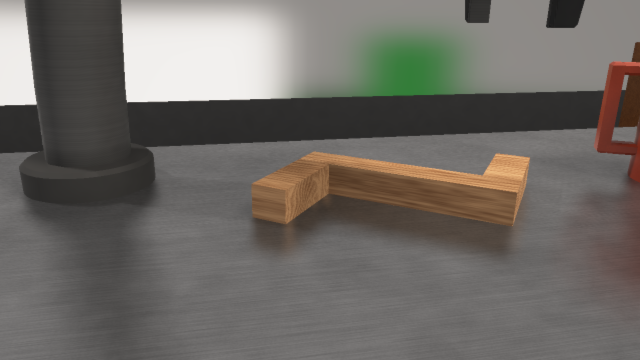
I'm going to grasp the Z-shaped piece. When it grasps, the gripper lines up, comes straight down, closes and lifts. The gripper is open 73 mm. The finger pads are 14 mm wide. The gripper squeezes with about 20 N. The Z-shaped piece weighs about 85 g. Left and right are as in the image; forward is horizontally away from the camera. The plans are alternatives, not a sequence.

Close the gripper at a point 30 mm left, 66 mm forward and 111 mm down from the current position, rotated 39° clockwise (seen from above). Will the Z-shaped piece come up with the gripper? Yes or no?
No

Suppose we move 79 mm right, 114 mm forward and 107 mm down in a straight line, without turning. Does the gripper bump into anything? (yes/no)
no

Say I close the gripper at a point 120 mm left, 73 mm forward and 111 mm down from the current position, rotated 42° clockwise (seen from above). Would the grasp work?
No
